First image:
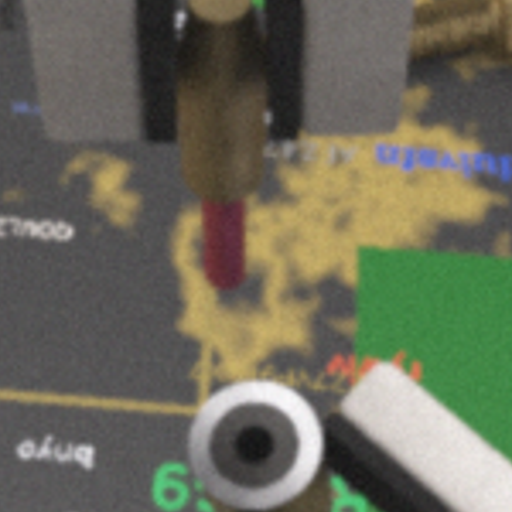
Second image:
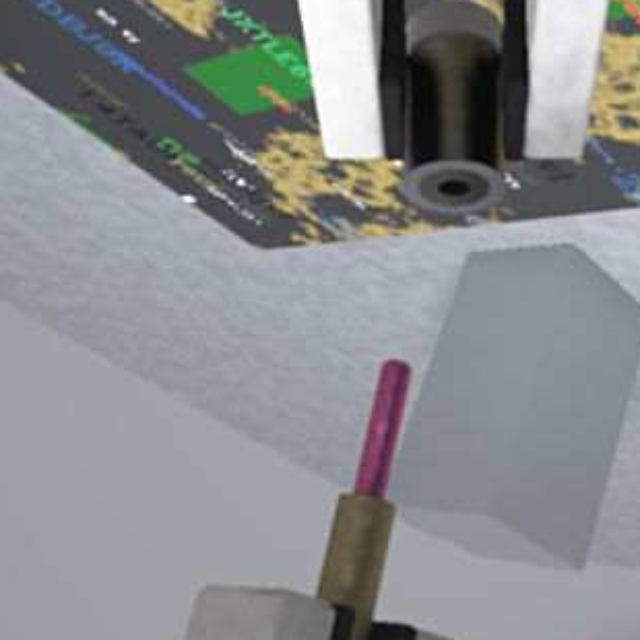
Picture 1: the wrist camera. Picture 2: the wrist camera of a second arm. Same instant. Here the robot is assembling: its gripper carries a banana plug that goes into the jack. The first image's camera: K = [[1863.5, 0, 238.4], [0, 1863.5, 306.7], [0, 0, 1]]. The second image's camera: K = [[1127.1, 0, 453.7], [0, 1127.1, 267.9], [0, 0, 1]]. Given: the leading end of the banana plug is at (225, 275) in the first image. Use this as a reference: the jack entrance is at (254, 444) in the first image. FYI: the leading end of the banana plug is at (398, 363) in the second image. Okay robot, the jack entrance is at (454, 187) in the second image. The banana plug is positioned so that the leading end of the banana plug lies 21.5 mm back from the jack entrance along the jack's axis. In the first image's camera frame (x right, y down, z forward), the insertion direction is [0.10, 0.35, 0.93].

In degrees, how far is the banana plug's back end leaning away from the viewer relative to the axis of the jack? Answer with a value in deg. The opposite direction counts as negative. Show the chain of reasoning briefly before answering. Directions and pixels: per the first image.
Tip at (225, 275)
30 mm back along its center line: (221, 84)
If it were straight, that would be at (184, 137)
The difference has a component of 42.5 px away from the viewer
At about 11.22 px/mm, that's 42.5 / 11.22 = 3.8 mm
Its back end leans asin(3.8 / 30) = 7° that way, so its tip points toward the viewer
Answer: 7
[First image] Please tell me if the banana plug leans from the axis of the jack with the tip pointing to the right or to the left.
left
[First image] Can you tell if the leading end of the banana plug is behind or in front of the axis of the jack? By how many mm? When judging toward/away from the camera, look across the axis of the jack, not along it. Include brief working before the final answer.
The first image: tip at (225, 275), jack at (254, 444)
The second image: tip at (398, 363), jack at (454, 187)
Let g be the gap along the axis, d the offset away from the first image's camera, and s the offset to the right in the first image
s ≈ 2.3 mm
In the first image it looks 15.9 mm out along the axis: 0.29 g + 0.96 d - 0.02 s = 15.9
In the second image it looks 22.4 mm out along the axis: 0.86 g + 0.43 d - 0.25 s = 22.4
Solving: g = 21.7 mm, d = 10.1 mm
Answer: behind, 10.1 mm
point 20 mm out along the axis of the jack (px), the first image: (234, 384)
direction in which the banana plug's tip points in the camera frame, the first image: [0.00, 0.50, 0.87]
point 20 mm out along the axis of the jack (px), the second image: (453, 329)
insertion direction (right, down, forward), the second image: [0.00, -0.90, 0.44]
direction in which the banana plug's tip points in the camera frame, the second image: [0.19, -0.90, 0.40]
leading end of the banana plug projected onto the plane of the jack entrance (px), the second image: (401, 215)
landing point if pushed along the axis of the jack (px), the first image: (247, 350)
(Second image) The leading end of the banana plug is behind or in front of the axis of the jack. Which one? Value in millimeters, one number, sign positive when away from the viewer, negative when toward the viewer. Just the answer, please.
7.7
